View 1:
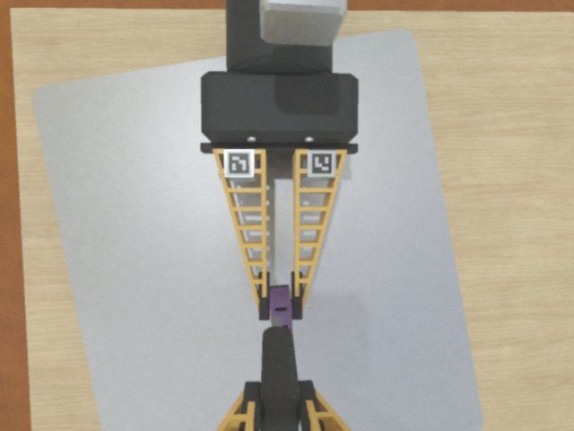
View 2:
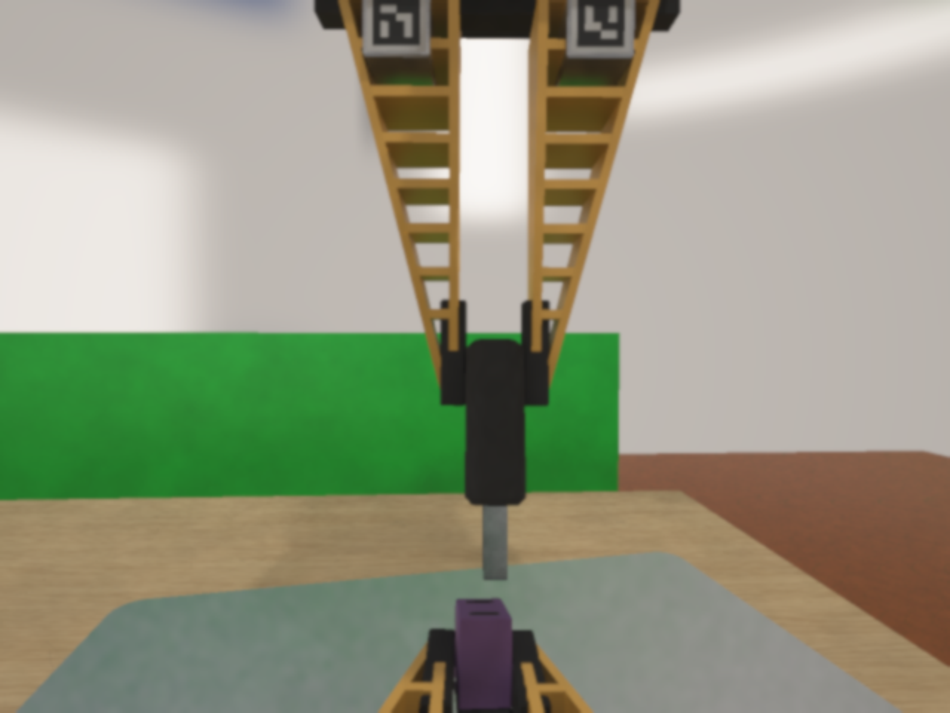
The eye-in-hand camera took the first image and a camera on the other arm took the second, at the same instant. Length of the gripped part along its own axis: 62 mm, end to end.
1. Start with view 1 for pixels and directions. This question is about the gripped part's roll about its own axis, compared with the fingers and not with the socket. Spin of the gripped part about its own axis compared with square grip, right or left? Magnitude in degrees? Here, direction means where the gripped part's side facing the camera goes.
0 deg
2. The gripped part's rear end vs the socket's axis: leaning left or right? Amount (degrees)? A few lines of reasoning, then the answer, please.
Leading end at (276, 326)
50 mm back along its center line: (279, 397)
If it were straight, that would be at (279, 397)
The difference has a component of 0.0 px left
At about 2.29 px/mm, that's 0.0 / 2.29 = 0.0 mm
Its rear end leans asin(0.0 / 50) = 0° that way
So: 0 deg
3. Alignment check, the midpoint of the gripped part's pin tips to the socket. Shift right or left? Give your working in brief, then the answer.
Leading end at (276, 326), socket at (281, 318)
Gap along the axis ≈ 7.9 mm
Pushed straight in, it lands at (276, 318)
Its miss has a component of 5.4 px left
Scale that way ≈ 1.62 px/mm
Offset = 5.4 / 1.62 = 3.3 mm
So: right
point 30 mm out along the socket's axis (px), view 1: (283, 352)
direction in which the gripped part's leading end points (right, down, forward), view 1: [-0.06, -0.27, 0.96]
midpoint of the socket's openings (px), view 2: (481, 607)
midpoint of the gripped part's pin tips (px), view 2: (494, 575)
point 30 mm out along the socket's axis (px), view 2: (482, 489)
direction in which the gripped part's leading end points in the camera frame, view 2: [-0.01, 0.97, -0.23]
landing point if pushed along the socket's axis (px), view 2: (494, 607)
